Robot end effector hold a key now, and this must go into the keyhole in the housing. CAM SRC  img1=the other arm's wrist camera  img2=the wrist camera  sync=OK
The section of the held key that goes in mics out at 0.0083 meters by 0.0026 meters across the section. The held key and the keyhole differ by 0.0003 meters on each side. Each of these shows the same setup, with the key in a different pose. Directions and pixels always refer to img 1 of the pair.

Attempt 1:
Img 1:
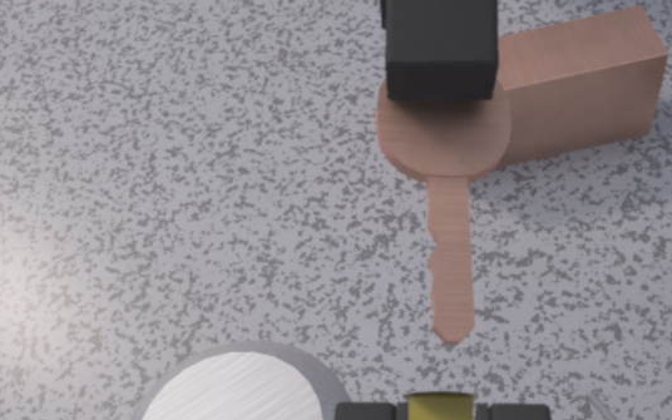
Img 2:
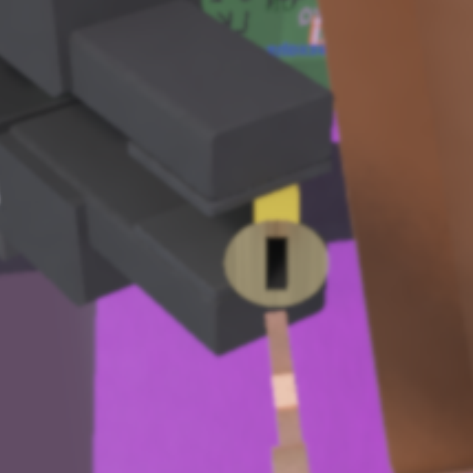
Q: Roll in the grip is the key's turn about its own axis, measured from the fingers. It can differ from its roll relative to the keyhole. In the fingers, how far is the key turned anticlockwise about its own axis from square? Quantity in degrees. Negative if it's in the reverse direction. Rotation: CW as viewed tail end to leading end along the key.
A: +8
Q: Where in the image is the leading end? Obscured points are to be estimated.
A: (452, 342)

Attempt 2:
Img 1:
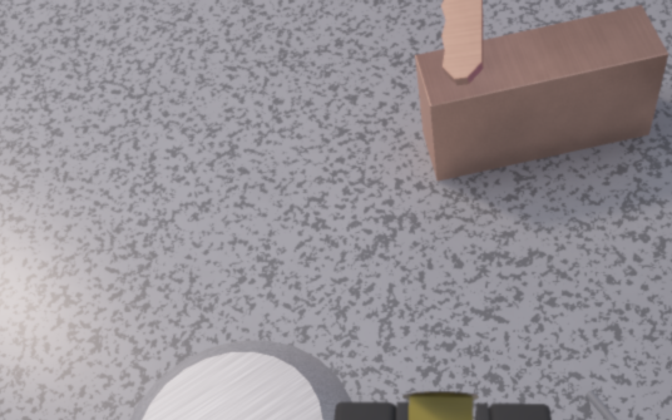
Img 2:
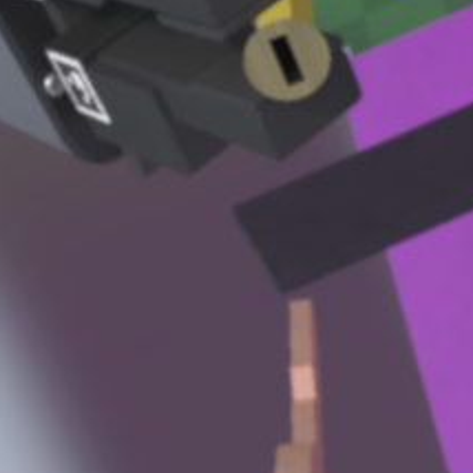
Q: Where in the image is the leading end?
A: (461, 81)
